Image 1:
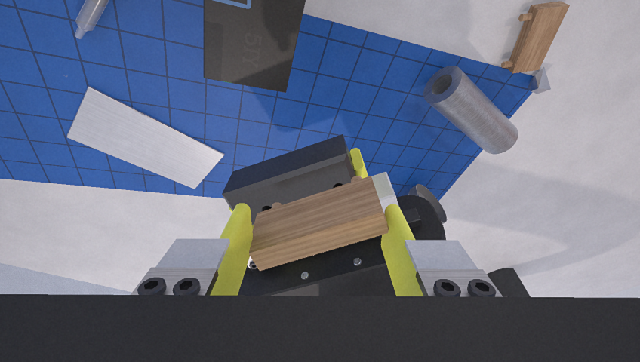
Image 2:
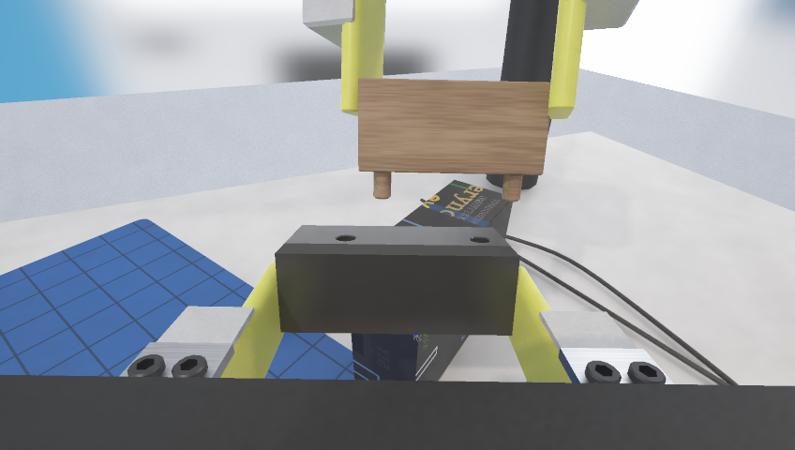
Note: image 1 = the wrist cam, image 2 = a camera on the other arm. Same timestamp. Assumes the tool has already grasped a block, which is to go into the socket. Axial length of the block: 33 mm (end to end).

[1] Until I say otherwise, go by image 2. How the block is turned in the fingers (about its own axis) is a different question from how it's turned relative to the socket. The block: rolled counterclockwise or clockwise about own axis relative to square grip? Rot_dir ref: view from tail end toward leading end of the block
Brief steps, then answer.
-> Across its leading end, its midline runs from (373, 197) to (519, 200)
Square in the fingers, that would run from (379, 192) to (522, 206)
So it's rolled about 21° counterclockwise
Final answer: counterclockwise
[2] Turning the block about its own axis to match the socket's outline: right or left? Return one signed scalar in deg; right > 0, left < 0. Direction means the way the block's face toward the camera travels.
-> -1
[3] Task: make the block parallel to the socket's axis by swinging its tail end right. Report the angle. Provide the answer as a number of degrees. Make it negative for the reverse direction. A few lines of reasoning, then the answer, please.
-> Leading end at (446, 199)
30 mm back along its center line: (452, 92)
If it were straight, that would be at (451, 93)
The difference has a component of 1.3 px right
At about 3.63 px/mm, that's 1.3 / 3.63 = 0.4 mm
Its tail end leans asin(0.4 / 30) = 1° that way, so its leading end points left
Final answer: -1
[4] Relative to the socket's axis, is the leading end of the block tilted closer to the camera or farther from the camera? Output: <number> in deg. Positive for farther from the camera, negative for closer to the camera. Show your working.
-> If it were straight, the block would be seen about 79° from end-on
It's seen about 78° from end-on
Its tail end leans 79 - 78 = 1° closer to the camera, so its leading end points farther from the camera
Final answer: 1
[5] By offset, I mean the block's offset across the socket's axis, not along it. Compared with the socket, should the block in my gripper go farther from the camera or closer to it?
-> It should go closer to the camera.
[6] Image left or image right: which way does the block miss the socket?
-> Image right
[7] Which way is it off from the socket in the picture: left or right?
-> Right
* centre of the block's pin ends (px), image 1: (316, 193)
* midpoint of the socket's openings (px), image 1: (302, 199)
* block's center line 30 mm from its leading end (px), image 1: (317, 237)
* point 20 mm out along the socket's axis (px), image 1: (300, 224)
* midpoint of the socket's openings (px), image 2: (412, 238)
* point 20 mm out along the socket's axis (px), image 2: (414, 168)
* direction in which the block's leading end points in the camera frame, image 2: [-0.02, 0.96, 0.27]
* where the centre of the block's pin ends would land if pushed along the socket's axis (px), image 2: (444, 232)
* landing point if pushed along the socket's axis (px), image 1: (316, 181)
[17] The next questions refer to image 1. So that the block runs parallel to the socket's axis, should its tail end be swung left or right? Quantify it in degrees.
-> left, 1 deg
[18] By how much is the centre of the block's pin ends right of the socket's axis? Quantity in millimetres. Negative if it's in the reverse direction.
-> 6.5
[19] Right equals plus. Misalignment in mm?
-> 6.5 mm
